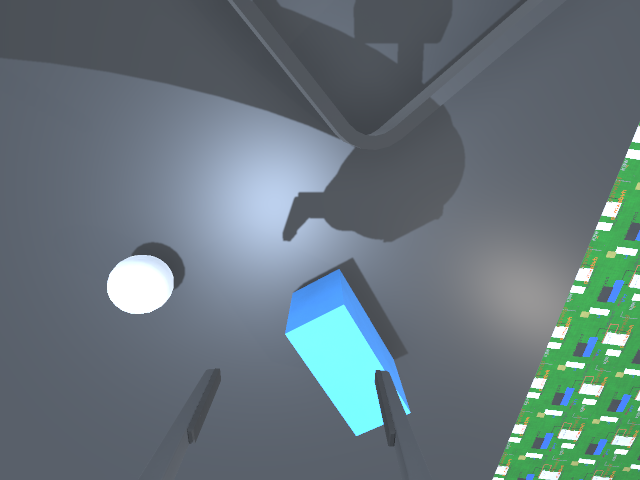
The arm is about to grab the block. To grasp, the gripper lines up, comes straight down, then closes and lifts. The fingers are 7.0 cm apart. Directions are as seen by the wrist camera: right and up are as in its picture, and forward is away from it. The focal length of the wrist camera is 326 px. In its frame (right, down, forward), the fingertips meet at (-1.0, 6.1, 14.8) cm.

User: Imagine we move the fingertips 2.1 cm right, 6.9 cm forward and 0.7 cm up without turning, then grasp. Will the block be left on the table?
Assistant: Yes.

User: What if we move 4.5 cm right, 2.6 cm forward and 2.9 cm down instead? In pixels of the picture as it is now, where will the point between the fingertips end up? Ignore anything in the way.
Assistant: (384, 408)

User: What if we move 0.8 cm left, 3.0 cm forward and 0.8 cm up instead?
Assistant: (286, 337)

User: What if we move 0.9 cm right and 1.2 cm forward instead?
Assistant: (318, 364)
